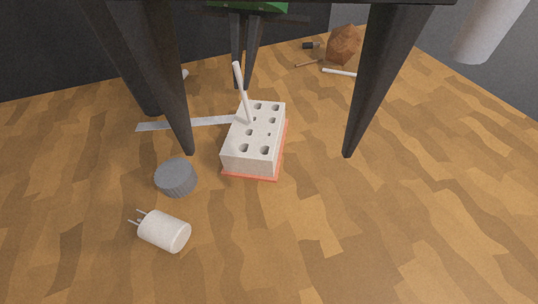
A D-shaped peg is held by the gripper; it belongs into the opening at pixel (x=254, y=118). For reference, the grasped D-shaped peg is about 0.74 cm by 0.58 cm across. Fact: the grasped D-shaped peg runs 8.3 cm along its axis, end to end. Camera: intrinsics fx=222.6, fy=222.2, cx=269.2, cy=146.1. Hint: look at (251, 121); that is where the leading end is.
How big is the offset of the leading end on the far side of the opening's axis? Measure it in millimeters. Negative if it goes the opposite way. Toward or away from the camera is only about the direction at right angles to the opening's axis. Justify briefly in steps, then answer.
Leading end at (251, 121), opening at (254, 118)
Gap along the axis ≈ 8.5 mm
Pushed straight in, it lands at (251, 126)
Its miss has a component of 7.1 px nearer to the camera
Scale that way ≈ 0.52 px/mm
Offset = 7.1 / 0.52 = 13.7 mm
Answer: -13.7
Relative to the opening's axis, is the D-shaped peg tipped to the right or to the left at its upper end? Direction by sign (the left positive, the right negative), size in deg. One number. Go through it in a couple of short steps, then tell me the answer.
Leading end at (251, 121)
50 mm back along its center line: (242, 89)
If it were straight, that would be at (245, 89)
The difference has a component of 3.3 px to the left
At about 0.89 px/mm, that's 3.3 / 0.89 = 3.7 mm
Its upper end leans asin(3.7 / 50) = 4° that way, so its leading end points to the right
Answer: 4
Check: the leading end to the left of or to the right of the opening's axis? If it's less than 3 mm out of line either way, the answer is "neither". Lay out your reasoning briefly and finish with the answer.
Leading end at (251, 121), opening at (254, 118)
Gap along the axis ≈ 8.5 mm
Pushed straight in, it lands at (251, 126)
Its miss has a component of 3.3 px to the left
Scale that way ≈ 0.74 px/mm
Offset = 3.3 / 0.74 = 4.5 mm
Answer: left
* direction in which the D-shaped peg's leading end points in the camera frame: [0.13, 0.63, 0.76]
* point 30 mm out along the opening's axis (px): (251, 101)
